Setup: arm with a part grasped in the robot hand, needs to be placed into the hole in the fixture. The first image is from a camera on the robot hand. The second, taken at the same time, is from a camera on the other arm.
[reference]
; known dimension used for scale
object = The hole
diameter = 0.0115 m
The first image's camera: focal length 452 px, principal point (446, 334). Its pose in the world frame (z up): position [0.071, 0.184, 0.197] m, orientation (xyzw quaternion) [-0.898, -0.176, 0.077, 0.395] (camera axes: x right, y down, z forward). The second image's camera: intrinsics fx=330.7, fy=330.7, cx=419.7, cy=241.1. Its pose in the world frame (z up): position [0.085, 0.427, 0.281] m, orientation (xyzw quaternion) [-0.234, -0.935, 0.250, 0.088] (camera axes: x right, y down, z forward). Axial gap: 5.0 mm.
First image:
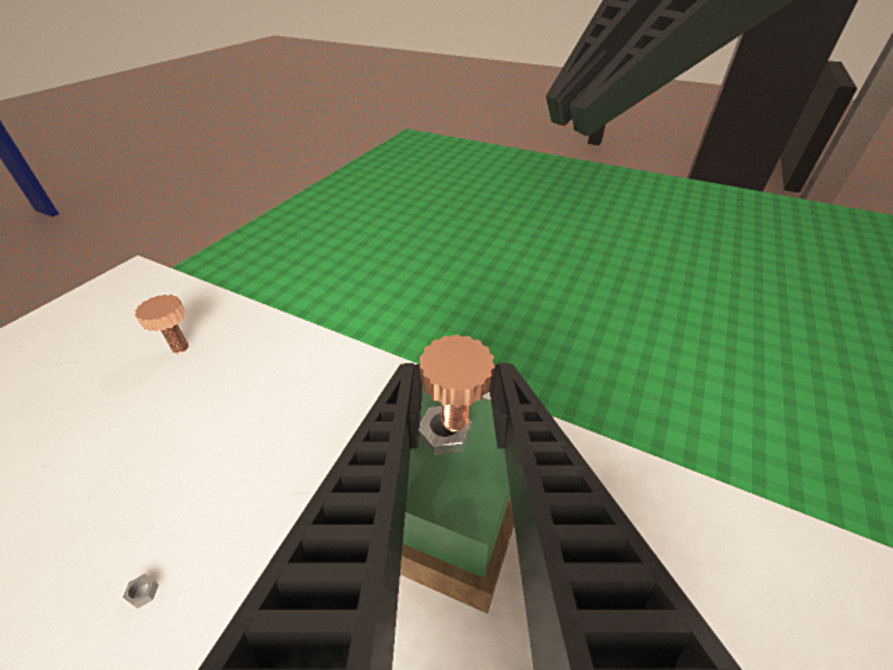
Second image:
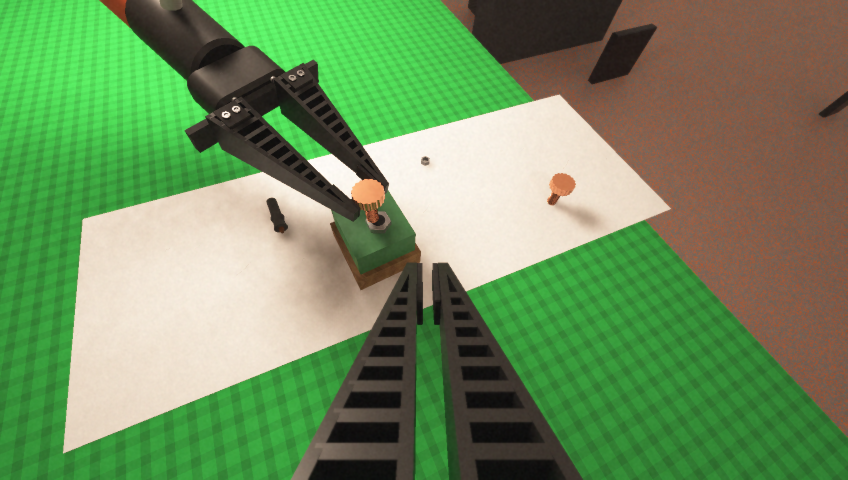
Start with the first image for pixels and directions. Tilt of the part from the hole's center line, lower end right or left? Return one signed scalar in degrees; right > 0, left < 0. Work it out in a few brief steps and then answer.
Lower end at (454, 420)
30 mm back along its center line: (456, 367)
If it were straight, that would be at (455, 364)
The difference has a component of 0.9 px right
At about 3.07 px/mm, that's 0.9 / 3.07 = 0.3 mm
Its back end leans asin(0.3 / 30) = 1° that way, so its lower end points left
So: -1

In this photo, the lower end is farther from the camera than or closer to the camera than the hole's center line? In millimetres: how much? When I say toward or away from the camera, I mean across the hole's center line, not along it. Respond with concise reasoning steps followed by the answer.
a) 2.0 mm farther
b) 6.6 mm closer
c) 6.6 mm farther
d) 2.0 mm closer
The first image: lower end at (454, 420), hole at (444, 424)
The second image: lower end at (372, 218), hole at (378, 220)
Let g be the gap along the axis, d the offset away from the first image's camera, and s the offset to the right in the first image
s ≈ 3.7 mm
In the first image it looks 1.3 mm out along the axis: 0.59 g + 0.81 d - 0.01 s = 1.3
In the second image it looks 2.0 mm out along the axis: 0.57 g - 0.62 d - 0.55 s = 2.0
Solving: g = 5.0 mm, d = -2.0 mm
So: d

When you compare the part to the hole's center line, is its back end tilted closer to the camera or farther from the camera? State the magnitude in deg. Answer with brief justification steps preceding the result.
If it were straight, the part would be seen about 37° from end-on
It's seen about 34° from end-on
Its back end leans 37 - 34 = 3° closer to the camera, so its lower end points farther from the camera
So: closer, 3°

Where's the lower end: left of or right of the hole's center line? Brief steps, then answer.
Lower end at (454, 420), hole at (444, 424)
Gap along the axis ≈ 5.0 mm
Pushed straight in, it lands at (454, 428)
Its miss has a component of 9.8 px right
Scale that way ≈ 2.62 px/mm
Offset = 9.8 / 2.62 = 3.7 mm
So: right
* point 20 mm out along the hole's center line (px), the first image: (444, 389)
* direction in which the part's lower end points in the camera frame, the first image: [-0.01, 0.71, 0.71]
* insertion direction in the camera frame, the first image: [0.00, 0.74, 0.68]
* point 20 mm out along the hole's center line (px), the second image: (376, 205)
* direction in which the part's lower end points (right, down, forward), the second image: [-0.01, 0.53, 0.85]
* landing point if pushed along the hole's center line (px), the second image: (373, 221)
